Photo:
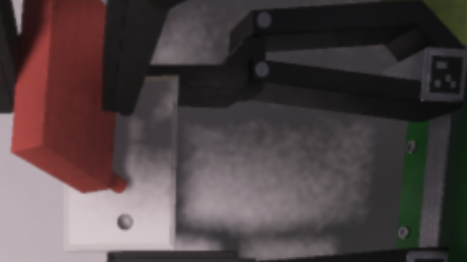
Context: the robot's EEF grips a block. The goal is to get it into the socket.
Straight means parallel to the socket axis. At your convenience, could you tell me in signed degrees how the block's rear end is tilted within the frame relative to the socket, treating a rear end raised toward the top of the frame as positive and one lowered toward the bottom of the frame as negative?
+11°
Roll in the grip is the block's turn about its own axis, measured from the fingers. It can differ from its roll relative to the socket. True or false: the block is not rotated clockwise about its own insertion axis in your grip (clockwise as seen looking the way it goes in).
False
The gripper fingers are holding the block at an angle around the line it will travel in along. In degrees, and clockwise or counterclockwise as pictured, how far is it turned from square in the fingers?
5 degrees, clockwise
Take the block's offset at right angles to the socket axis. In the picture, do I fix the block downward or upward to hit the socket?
Fix it downward in the picture.
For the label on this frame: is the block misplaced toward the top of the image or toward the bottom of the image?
Top
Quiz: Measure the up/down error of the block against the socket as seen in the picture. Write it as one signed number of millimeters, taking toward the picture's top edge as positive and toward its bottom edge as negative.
+8.8 mm
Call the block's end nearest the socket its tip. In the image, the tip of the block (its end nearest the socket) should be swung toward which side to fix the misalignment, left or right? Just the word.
left
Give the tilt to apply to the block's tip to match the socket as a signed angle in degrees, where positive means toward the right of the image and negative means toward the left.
-32°
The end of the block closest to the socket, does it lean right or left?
It leans right.
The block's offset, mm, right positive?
-0.8 mm
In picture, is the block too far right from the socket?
No
